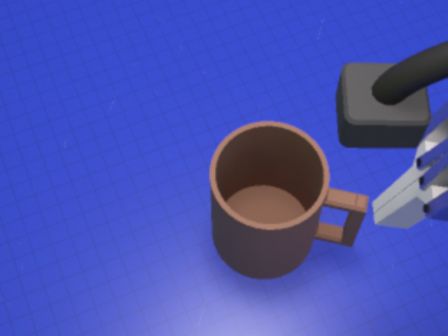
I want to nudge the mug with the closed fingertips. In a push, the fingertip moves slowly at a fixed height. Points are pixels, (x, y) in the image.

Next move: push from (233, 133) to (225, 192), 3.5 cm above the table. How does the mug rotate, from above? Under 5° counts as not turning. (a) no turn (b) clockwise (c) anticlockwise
c

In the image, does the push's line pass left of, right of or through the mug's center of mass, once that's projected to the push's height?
Left of it

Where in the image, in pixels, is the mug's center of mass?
(274, 209)

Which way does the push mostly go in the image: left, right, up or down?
down
